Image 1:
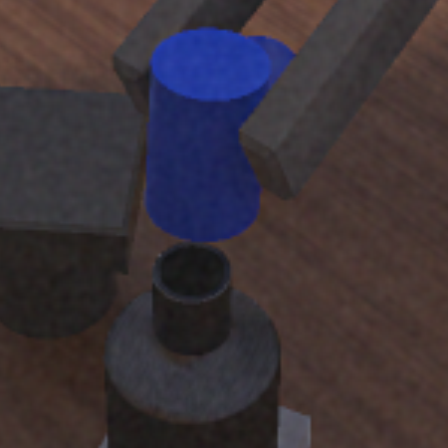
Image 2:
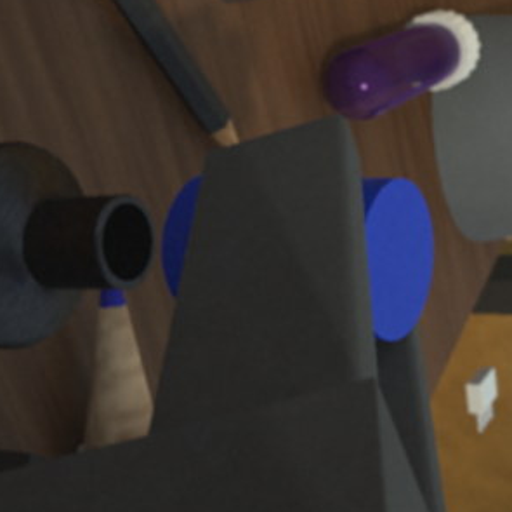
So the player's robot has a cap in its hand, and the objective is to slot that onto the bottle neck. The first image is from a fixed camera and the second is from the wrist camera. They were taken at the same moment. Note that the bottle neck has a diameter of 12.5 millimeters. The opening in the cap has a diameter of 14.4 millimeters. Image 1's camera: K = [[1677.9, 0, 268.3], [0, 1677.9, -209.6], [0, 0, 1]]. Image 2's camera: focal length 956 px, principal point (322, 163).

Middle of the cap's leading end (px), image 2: (207, 244)
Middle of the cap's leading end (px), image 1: (202, 204)
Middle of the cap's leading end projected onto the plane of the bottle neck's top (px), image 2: (119, 245)
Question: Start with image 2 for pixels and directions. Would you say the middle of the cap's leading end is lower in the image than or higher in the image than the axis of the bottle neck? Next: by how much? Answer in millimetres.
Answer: Lower, 0.5 mm
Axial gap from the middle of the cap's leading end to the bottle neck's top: 13.7 mm
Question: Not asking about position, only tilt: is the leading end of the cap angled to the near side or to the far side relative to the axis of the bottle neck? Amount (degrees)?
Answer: Far side, 4 degrees
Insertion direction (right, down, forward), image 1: [-0.02, 0.85, 0.53]
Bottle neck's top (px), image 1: (192, 270)
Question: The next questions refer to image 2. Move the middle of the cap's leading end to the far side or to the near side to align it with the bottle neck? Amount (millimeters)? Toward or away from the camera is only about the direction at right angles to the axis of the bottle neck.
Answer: Far side, 1.8 mm
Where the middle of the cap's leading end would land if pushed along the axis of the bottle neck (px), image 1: (202, 266)
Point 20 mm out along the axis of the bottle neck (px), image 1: (191, 178)
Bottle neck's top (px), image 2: (128, 241)
